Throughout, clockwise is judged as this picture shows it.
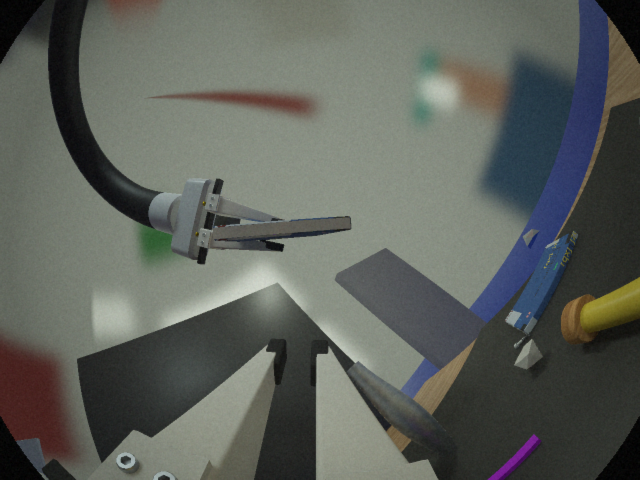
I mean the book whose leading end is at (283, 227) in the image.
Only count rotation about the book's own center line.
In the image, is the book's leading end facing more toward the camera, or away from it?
Toward
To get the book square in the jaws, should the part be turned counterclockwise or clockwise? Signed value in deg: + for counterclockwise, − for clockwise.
-17
